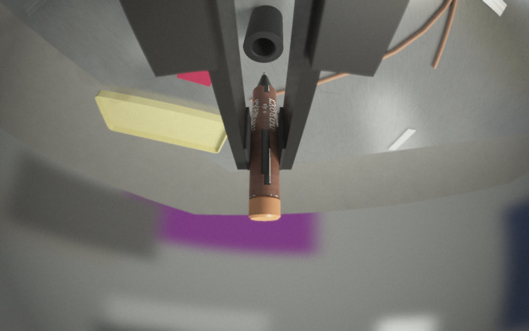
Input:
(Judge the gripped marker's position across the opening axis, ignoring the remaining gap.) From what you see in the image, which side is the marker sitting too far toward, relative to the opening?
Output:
The right
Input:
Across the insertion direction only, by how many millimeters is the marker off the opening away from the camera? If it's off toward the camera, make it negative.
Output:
+14 mm
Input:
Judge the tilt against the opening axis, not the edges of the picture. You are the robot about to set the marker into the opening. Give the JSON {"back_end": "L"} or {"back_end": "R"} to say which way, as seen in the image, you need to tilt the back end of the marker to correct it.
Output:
{"back_end": "L"}
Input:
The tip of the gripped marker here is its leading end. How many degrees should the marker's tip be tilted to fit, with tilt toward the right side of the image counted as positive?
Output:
3°
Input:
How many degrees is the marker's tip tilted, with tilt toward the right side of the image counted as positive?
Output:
-3°
